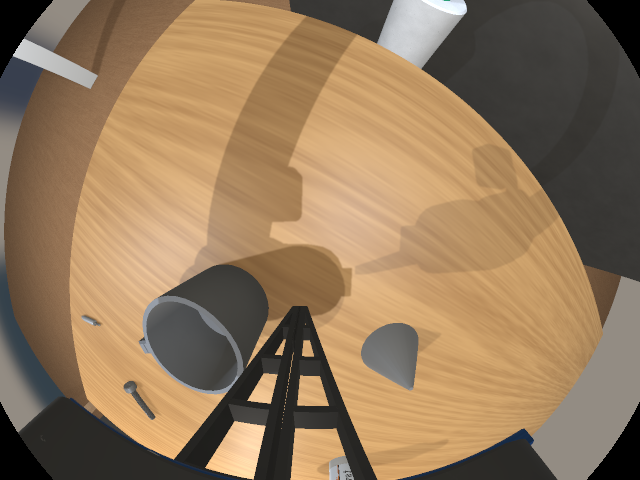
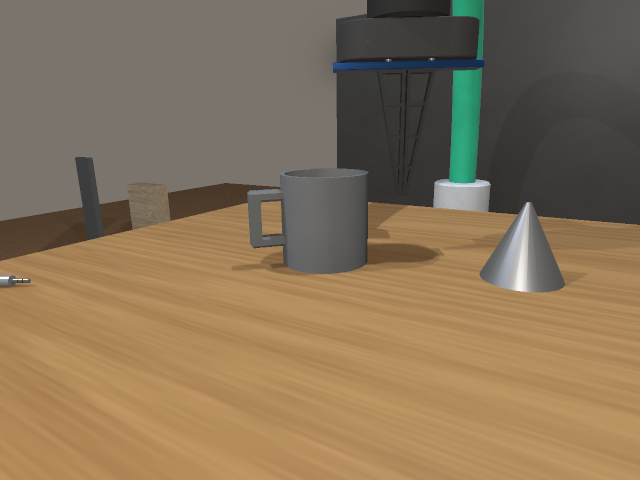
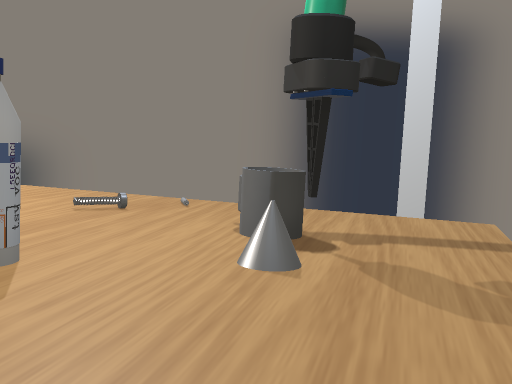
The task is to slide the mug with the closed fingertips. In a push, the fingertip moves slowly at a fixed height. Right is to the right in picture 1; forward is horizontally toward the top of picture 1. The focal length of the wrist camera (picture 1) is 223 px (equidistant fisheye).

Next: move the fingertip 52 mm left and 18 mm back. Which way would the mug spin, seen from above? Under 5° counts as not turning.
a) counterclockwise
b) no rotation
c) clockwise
b

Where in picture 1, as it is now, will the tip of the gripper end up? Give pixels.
(224, 331)

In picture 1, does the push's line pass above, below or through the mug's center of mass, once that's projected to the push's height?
Through it

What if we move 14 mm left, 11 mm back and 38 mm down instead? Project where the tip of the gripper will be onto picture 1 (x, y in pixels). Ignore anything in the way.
(286, 301)

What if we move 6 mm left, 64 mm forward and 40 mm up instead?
(274, 199)
